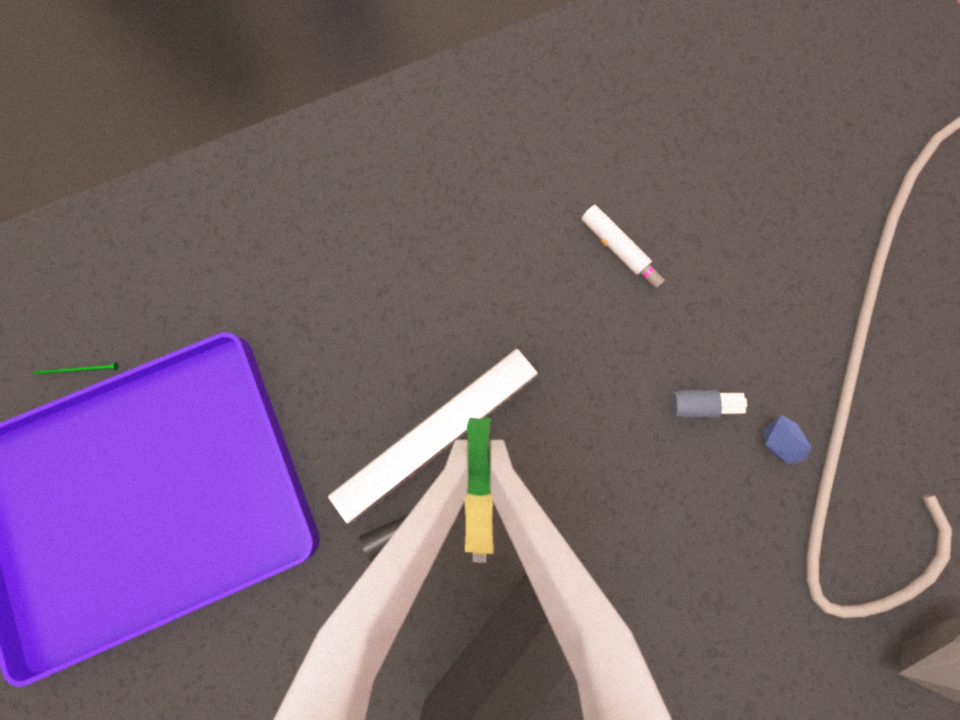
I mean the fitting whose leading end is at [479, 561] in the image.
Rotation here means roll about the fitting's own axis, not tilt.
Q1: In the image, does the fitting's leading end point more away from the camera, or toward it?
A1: Away

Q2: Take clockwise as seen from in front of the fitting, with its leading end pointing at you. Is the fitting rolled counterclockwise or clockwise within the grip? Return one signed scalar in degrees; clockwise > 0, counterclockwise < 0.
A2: -6
